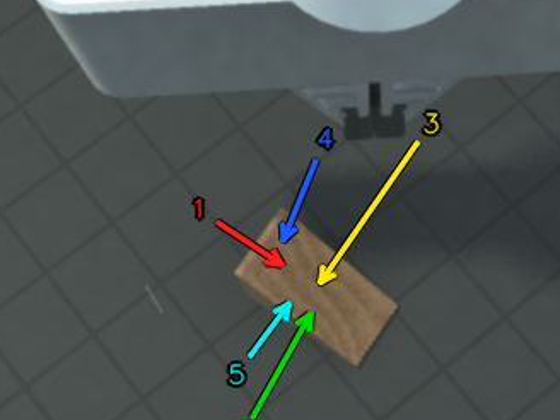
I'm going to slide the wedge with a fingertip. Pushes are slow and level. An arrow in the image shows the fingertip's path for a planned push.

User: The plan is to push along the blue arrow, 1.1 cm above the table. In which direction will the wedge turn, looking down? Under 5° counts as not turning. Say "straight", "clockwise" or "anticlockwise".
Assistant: anticlockwise
